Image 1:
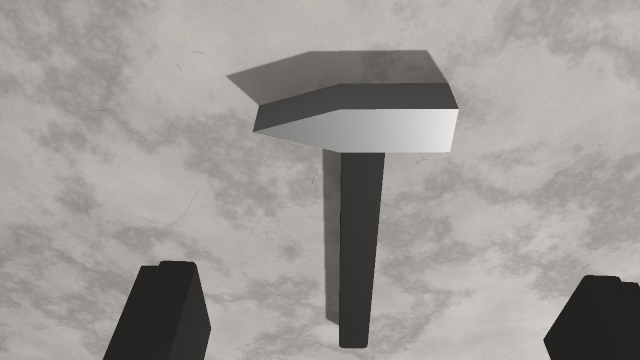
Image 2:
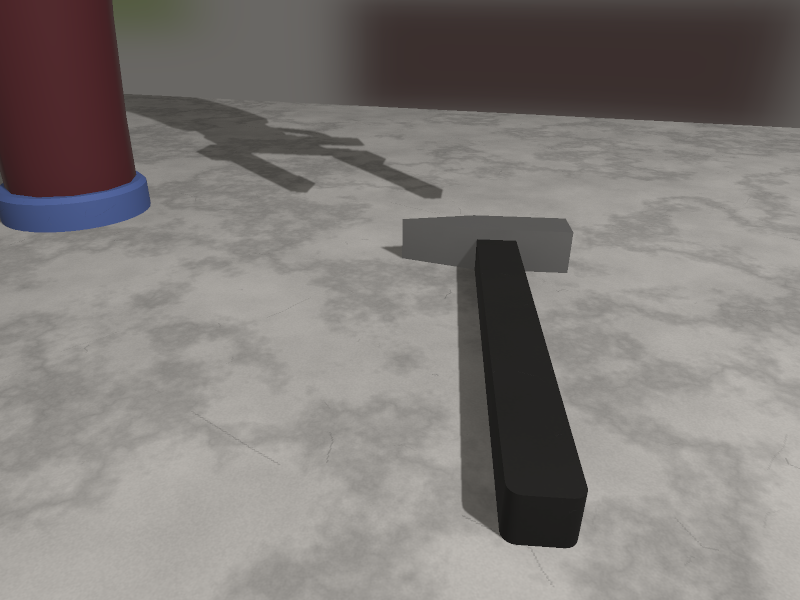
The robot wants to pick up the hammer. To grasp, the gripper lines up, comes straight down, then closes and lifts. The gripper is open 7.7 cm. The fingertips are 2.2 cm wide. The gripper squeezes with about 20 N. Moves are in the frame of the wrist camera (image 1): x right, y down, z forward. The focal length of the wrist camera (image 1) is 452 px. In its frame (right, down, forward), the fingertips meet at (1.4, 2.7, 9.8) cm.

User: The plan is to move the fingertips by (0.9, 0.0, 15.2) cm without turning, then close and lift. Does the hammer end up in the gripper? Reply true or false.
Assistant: true

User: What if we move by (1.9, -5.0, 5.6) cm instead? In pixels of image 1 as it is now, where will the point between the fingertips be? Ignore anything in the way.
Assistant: (416, 111)

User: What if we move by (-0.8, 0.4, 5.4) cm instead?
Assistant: (336, 270)
